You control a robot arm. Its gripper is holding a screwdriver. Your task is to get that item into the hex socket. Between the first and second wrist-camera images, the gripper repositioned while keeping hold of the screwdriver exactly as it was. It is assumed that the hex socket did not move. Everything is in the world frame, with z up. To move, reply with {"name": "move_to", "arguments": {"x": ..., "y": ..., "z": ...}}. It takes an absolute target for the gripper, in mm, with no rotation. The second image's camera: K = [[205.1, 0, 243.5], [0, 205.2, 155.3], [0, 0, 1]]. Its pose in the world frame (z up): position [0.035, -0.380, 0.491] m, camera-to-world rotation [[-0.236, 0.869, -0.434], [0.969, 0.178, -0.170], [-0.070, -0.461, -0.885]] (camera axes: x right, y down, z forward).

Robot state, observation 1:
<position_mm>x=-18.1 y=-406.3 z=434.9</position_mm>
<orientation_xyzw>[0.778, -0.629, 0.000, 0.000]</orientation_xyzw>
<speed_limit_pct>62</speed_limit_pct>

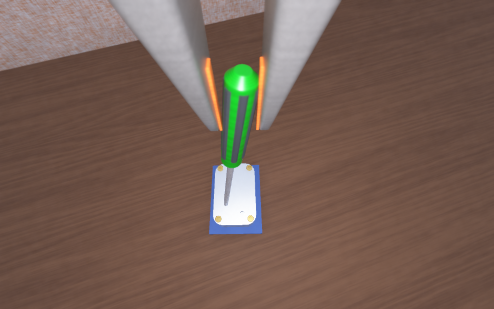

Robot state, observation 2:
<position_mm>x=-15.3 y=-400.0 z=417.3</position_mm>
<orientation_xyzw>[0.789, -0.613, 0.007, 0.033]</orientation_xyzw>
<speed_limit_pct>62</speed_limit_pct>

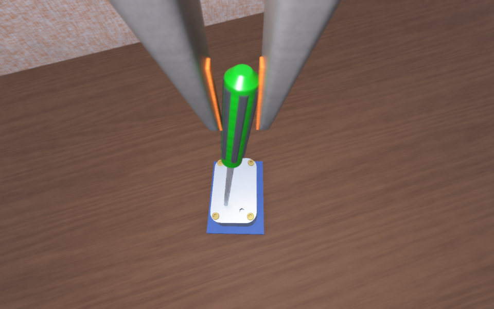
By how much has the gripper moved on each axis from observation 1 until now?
x=2.8 y=6.3 z=-17.6
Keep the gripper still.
{"name": "move_to", "arguments": {"x": -15.3, "y": -400.0, "z": 417.3}}
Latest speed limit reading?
62%
